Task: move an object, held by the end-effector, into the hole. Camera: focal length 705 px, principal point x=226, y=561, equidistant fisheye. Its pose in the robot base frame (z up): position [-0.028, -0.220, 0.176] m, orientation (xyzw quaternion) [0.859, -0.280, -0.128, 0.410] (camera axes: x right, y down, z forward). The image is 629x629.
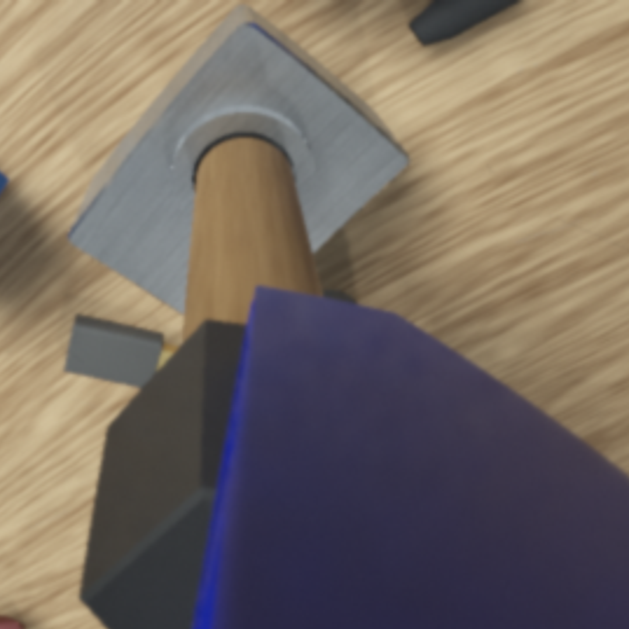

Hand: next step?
It's lined up and straight, so push it straight in.

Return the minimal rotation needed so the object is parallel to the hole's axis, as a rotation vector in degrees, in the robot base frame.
[0, 0, 0]

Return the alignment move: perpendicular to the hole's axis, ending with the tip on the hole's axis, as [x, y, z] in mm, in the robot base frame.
[-0.3, -0.3, 0.0]

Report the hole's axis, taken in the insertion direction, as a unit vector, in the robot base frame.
[0.00, 0.00, -1.00]

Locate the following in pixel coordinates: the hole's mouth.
x=244, y=179

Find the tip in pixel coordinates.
x=244, y=180

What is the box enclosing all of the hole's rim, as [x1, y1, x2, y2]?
[192, 131, 295, 224]

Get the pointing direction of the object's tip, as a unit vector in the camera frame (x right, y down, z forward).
[0.00, -0.77, 0.63]

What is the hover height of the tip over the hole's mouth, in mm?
2.2 mm

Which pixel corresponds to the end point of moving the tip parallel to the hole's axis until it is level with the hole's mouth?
x=244, y=177
